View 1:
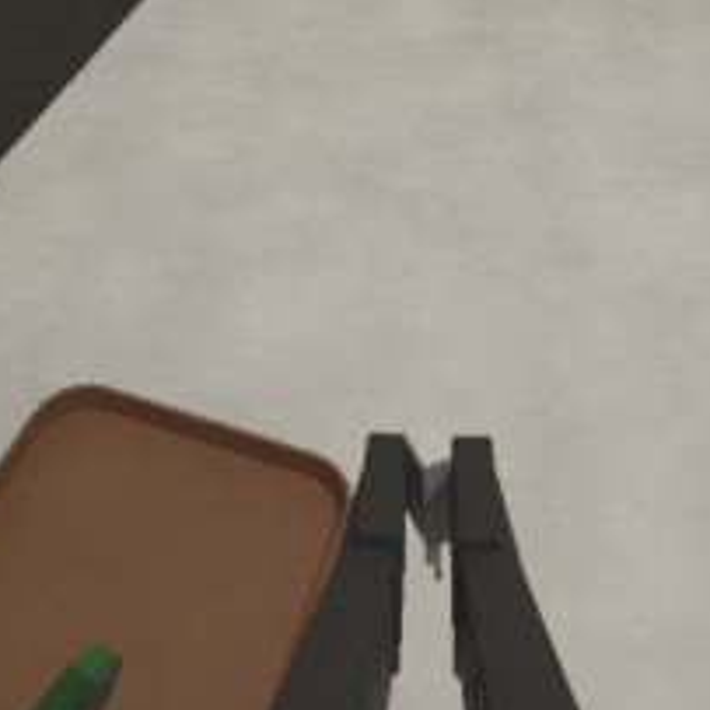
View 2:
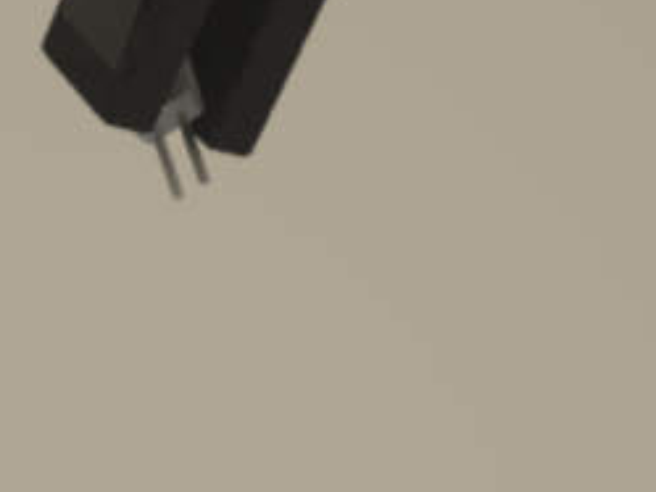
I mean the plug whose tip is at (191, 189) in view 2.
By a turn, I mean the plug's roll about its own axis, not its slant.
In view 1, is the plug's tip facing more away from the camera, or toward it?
Away
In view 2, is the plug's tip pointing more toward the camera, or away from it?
Toward
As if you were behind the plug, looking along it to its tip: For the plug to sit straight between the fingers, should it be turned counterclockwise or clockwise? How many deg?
Clockwise, 26°
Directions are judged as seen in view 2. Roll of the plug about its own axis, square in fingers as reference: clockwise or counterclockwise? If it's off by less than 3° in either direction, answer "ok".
Clockwise
